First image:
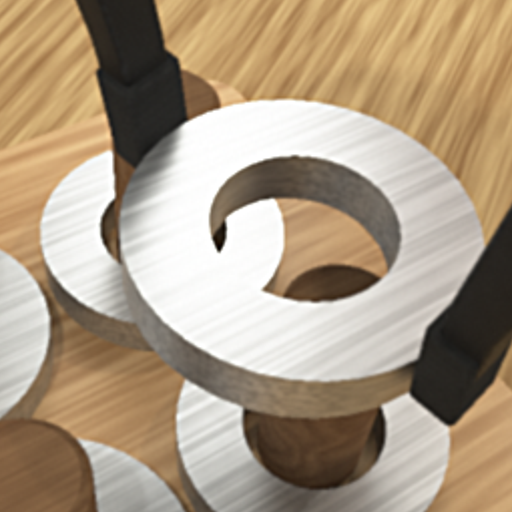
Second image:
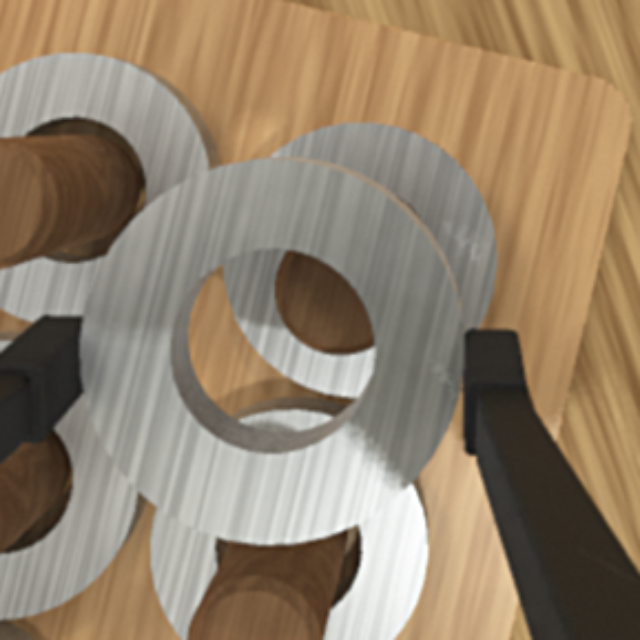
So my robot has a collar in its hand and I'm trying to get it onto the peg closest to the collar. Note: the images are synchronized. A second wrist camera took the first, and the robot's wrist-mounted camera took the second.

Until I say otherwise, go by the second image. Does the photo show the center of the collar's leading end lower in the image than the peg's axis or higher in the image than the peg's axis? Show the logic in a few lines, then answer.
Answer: Leading end at (284, 336), peg at (340, 290)
Gap along the axis ≈ 10.7 mm
Pushed straight on, it lands at (293, 324)
Its miss has a component of 33.9 px down in the image
Scale that way ≈ 5.25 px/mm
Offset = 33.9 / 5.25 = 6.5 mm
=> lower

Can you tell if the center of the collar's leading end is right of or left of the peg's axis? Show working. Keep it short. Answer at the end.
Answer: Leading end at (284, 336), peg at (340, 290)
Gap along the axis ≈ 10.7 mm
Pushed straight on, it lands at (293, 324)
Its miss has a component of 46.9 px left
Scale that way ≈ 5.23 px/mm
Offset = 46.9 / 5.23 = 9.0 mm
=> left

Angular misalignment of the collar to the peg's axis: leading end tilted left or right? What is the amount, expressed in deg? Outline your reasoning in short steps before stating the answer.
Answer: Leading end at (284, 336)
10 mm back along its center line: (274, 348)
If it were straight, that would be at (274, 348)
The difference has a component of 0.0 px left
At about 5.86 px/mm, that's 0.0 / 5.86 = 0.0 mm
Its back end leans asin(0.0 / 10) = 0° that way
=> 0°
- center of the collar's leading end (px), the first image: (297, 266)
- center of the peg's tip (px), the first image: (346, 308)
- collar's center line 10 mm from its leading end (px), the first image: (303, 231)
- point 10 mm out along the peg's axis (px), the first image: (354, 277)
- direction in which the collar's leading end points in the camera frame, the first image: [-0.12, 0.60, 0.79]
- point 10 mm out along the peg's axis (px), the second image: (334, 299)
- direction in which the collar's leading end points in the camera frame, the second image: [-0.02, 0.02, 1.00]
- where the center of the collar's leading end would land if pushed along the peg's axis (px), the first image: (290, 300)
